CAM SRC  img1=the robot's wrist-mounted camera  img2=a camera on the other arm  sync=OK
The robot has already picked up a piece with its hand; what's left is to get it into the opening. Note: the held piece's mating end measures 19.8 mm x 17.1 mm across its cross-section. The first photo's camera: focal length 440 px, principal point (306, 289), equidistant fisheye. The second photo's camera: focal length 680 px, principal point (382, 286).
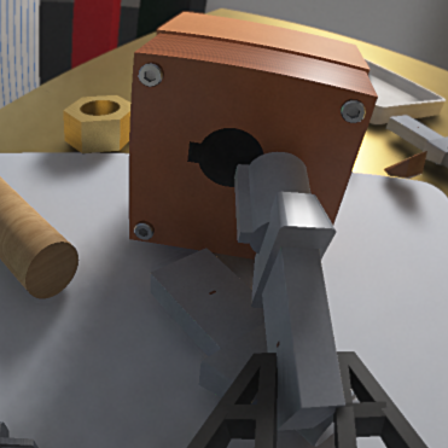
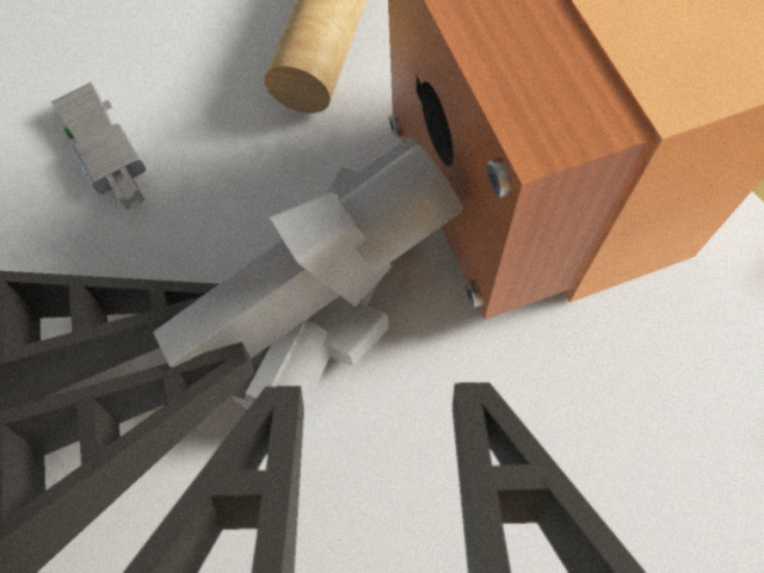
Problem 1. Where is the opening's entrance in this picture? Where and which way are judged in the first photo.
(230, 158)

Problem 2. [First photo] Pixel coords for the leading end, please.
(275, 172)

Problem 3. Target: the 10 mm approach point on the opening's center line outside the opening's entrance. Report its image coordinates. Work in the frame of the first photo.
(226, 175)

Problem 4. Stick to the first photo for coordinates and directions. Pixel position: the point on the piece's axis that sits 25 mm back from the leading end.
(285, 246)

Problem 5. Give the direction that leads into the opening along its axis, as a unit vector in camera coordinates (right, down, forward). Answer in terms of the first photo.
[-0.02, -0.70, 0.72]

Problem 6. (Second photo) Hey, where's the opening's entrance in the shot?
(436, 124)

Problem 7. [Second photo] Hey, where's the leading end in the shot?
(440, 177)

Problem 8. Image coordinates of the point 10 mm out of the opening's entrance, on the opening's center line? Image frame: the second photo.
(394, 138)

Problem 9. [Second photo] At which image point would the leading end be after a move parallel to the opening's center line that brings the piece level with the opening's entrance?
(459, 170)

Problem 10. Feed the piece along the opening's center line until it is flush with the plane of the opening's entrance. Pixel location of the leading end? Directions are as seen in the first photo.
(276, 165)

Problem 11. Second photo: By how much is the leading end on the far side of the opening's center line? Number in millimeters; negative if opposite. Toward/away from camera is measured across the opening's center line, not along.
-7.4

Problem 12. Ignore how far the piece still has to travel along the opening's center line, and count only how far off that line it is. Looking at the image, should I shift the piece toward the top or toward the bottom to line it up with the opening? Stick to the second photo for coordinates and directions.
Shift it toward the top of the image.

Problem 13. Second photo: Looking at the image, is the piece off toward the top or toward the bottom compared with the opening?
It's off toward the bottom of the image.

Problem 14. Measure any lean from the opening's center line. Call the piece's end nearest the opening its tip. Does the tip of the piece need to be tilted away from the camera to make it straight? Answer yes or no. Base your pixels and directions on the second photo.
yes

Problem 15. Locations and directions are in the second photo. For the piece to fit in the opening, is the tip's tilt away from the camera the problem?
No

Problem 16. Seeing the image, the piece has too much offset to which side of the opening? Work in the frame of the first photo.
The right

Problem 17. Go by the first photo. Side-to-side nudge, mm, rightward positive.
-13.2 mm
